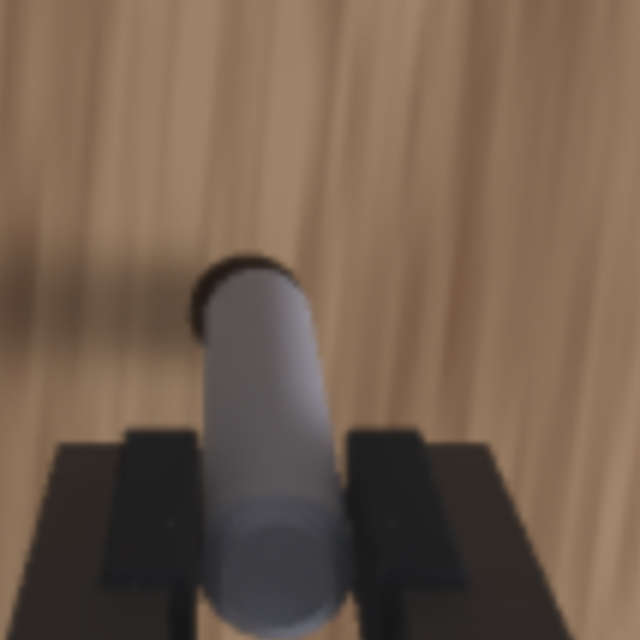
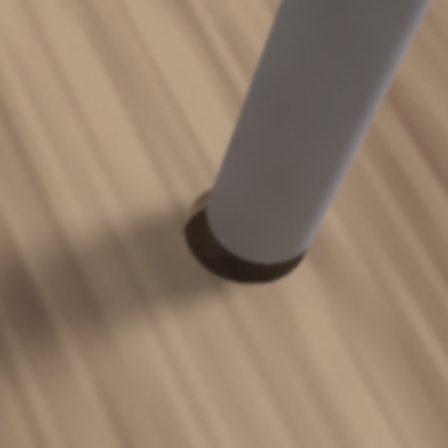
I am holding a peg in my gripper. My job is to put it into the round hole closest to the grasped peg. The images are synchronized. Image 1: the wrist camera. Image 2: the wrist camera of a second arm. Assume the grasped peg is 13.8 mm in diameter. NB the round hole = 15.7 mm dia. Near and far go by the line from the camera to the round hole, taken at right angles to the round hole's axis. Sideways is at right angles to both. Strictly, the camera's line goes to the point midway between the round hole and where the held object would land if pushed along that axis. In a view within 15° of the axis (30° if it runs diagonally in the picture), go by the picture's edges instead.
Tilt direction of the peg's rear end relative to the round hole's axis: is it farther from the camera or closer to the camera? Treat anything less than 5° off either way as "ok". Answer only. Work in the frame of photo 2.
ok
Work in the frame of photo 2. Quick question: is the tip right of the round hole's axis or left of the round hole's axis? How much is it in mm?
1 mm right
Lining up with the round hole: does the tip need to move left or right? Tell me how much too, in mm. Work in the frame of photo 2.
1 mm left
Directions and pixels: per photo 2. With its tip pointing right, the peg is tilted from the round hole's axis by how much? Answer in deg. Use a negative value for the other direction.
-2.8
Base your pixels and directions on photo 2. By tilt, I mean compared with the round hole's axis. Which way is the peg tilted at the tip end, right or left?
Left
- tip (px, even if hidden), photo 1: [257, 316]
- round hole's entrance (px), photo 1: [247, 312]
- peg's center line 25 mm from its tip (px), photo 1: [261, 367]
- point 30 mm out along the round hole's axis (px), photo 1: [252, 353]
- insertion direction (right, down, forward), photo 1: [-0.01, -0.22, 0.97]
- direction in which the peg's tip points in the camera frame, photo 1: [0.00, -0.30, 0.95]
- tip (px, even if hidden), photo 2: [258, 222]
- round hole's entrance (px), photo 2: [245, 232]
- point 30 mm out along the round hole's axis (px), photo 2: [290, 88]
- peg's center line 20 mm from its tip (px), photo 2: [294, 140]
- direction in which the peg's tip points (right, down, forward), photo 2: [0.04, 0.48, 0.88]
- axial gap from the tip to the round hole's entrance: 2 mm
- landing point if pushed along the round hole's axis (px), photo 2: [256, 230]
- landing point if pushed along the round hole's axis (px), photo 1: [257, 314]
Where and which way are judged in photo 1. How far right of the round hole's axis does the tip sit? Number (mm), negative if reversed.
1
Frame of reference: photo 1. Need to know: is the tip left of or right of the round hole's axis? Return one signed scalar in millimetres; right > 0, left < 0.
1
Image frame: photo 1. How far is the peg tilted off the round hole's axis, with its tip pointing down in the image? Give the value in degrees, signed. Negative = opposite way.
-4.5
